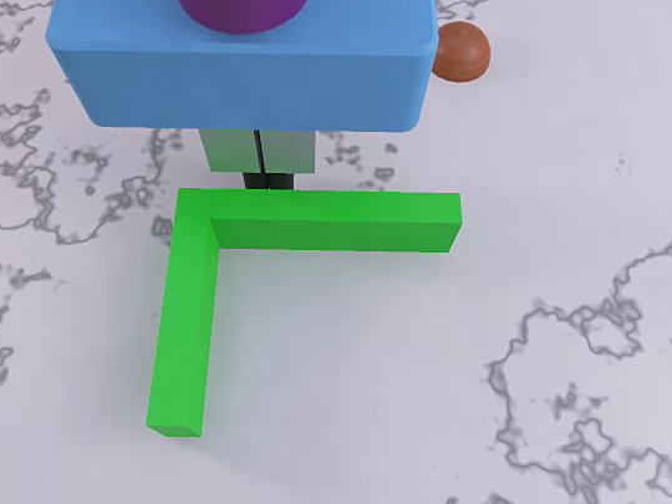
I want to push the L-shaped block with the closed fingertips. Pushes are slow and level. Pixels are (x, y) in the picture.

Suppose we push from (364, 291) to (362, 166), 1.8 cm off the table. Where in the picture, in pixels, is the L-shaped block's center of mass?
(267, 262)

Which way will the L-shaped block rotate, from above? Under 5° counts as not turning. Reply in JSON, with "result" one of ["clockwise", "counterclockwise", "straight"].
{"result": "counterclockwise"}
